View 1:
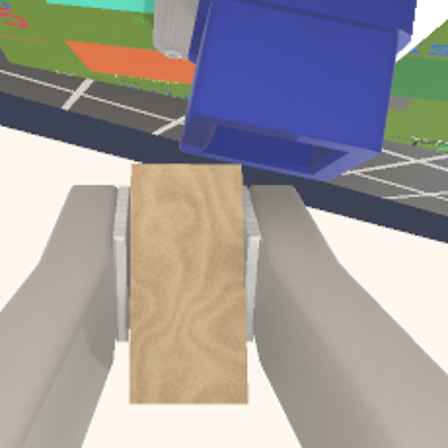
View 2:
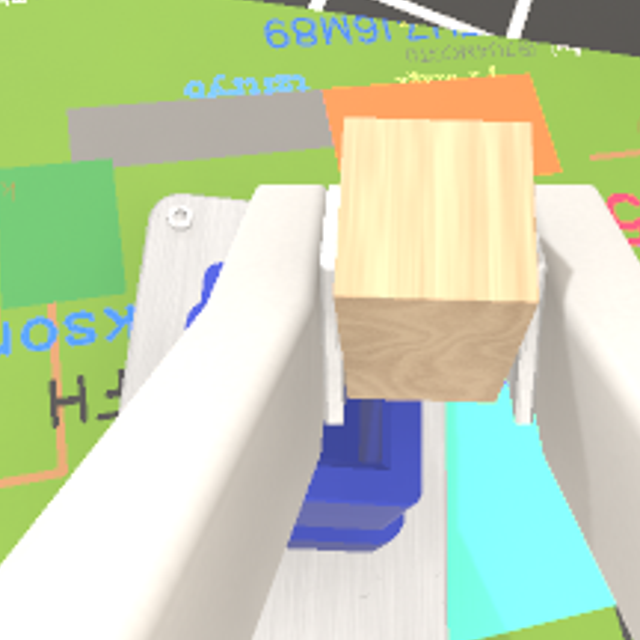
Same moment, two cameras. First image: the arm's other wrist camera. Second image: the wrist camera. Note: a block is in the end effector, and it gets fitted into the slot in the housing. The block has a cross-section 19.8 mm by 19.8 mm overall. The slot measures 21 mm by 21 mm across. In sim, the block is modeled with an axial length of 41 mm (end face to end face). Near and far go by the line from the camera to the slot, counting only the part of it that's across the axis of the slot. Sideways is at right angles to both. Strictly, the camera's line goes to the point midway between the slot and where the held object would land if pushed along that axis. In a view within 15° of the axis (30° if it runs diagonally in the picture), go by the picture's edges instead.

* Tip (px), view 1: (182, 175)
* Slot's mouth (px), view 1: (267, 152)
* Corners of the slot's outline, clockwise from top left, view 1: (218, 127), (340, 152), (308, 173), (206, 151)
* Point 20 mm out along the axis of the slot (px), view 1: (248, 258)
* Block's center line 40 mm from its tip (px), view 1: (184, 391)
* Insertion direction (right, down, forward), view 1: [0.20, -0.97, 0.16]
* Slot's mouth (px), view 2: (310, 378)
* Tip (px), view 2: (422, 329)
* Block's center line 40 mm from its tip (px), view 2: (436, 208)
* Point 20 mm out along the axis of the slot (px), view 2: (332, 330)
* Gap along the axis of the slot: 6.4 mm
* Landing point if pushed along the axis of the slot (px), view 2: (412, 343)
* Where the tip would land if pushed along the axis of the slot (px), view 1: (188, 143)
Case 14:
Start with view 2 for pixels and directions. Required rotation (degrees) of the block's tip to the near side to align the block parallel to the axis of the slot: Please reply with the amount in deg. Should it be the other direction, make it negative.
8
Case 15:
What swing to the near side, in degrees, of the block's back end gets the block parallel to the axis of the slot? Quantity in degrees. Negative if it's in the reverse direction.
-8
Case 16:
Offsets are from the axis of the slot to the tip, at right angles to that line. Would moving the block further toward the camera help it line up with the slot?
Yes
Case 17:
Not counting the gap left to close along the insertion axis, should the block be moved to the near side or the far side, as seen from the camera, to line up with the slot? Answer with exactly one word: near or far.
near
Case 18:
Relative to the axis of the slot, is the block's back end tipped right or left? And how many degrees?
Left, 9 degrees
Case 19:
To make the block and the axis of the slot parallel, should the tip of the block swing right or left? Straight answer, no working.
Left
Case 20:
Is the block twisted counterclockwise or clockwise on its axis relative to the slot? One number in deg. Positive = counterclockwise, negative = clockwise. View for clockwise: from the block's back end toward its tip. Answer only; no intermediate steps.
0
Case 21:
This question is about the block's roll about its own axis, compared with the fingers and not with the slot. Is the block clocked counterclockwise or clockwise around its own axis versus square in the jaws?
Clockwise
